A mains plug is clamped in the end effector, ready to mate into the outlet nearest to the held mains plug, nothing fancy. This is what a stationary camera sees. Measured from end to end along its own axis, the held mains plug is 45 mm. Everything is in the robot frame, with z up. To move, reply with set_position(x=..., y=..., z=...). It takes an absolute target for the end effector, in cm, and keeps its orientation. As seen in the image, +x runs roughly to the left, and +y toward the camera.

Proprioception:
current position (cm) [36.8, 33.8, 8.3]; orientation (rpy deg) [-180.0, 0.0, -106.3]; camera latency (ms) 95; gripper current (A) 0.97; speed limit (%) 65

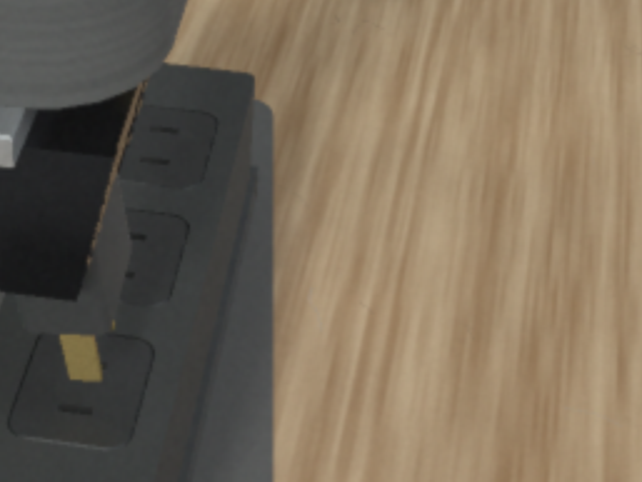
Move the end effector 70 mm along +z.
set_position(x=36.8, y=33.8, z=15.3)

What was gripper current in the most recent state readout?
0.97 A
